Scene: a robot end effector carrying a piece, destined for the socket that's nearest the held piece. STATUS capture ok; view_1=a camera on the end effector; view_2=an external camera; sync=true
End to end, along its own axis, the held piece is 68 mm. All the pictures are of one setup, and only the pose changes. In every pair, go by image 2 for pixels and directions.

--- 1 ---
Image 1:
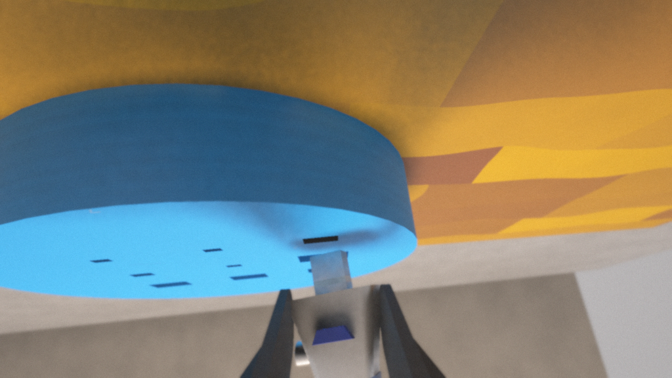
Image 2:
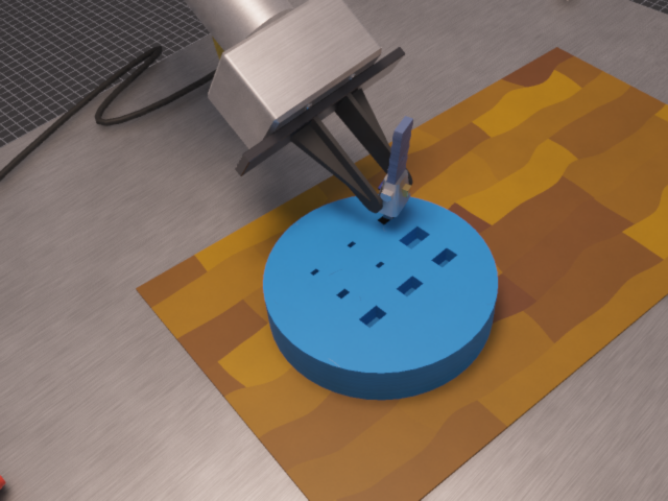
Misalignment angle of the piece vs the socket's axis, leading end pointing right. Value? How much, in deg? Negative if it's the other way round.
-6

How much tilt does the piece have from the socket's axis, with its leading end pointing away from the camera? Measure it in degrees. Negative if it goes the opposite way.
0

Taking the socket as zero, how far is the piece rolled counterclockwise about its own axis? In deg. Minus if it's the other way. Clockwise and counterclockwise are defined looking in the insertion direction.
19

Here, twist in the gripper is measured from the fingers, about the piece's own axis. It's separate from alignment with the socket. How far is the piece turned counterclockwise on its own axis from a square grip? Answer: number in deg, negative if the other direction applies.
19

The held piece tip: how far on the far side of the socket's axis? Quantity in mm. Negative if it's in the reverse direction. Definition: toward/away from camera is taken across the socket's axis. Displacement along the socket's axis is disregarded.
0
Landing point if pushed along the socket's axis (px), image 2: [390, 218]
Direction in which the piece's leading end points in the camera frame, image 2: [-0.06, 0.67, 0.74]

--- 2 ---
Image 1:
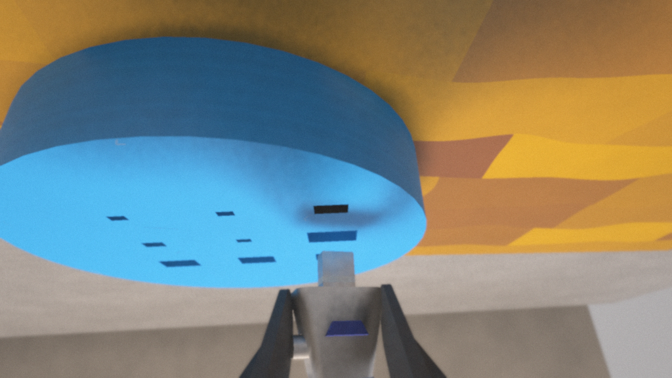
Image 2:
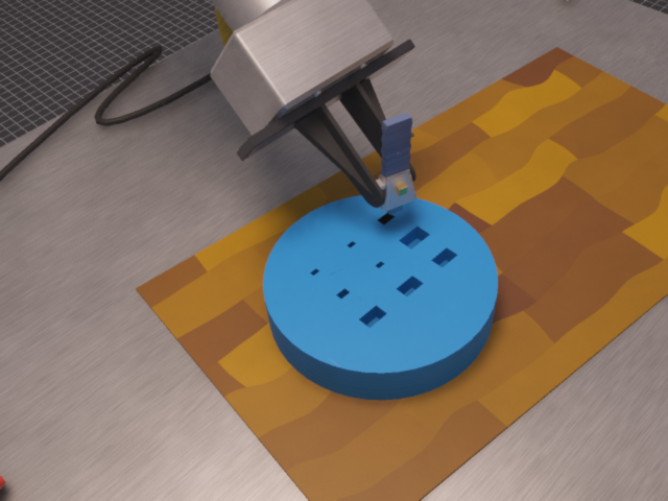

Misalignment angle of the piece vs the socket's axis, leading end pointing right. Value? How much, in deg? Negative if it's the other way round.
-1

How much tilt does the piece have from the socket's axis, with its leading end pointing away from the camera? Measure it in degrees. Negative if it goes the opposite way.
1

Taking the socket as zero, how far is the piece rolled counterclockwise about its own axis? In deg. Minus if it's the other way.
-17

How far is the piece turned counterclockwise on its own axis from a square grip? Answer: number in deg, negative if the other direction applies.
-17

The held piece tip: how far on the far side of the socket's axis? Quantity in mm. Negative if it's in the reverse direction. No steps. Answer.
-4
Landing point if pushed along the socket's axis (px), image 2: [393, 222]
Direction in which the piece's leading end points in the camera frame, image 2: [0.03, 0.65, 0.76]
